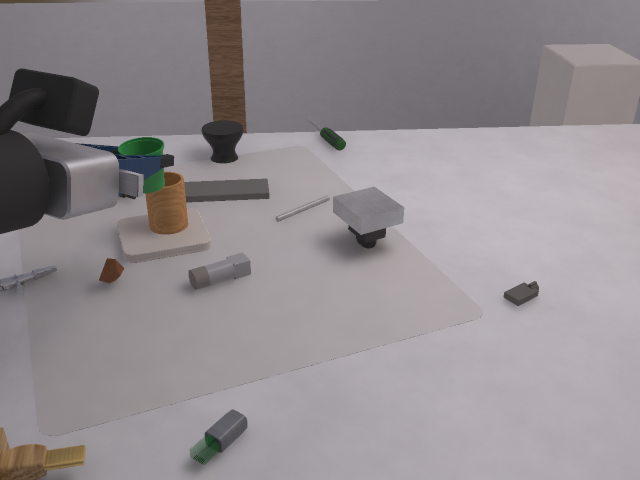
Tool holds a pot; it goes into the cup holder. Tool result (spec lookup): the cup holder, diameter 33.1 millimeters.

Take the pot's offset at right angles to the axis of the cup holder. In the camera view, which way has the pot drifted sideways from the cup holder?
To the left
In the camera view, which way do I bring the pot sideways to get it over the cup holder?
To the right
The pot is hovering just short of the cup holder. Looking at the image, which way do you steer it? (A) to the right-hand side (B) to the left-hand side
A
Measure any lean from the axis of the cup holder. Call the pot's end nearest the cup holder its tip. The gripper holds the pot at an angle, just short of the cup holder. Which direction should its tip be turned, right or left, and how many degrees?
Left, 2 degrees
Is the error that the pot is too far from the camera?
No
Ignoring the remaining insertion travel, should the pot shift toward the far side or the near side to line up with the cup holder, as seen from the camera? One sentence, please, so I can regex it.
It should shift toward the far side.
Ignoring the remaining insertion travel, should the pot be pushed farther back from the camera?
Yes.
